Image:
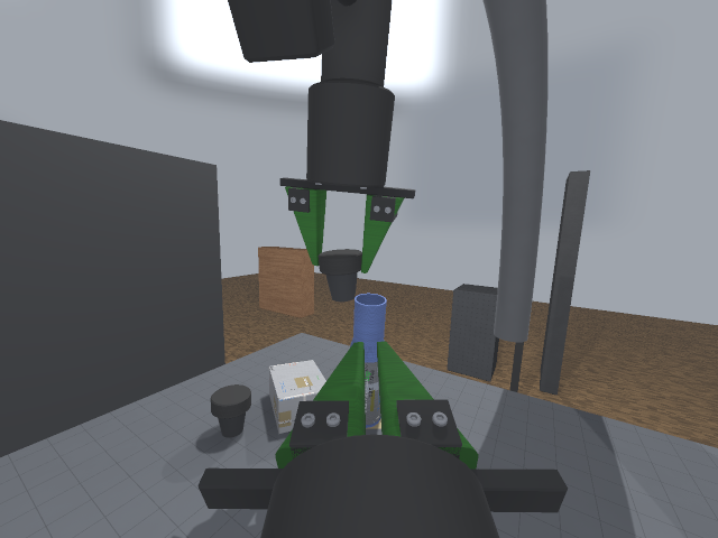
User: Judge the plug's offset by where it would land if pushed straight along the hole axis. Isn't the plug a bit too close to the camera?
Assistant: Yes
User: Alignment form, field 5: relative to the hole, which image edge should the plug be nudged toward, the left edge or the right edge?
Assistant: Right edge
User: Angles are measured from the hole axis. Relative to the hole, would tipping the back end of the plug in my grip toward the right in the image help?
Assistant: Yes
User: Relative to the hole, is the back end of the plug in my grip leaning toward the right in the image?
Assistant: No
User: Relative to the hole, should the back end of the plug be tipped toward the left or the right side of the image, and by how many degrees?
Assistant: Toward the right side, 5 degrees
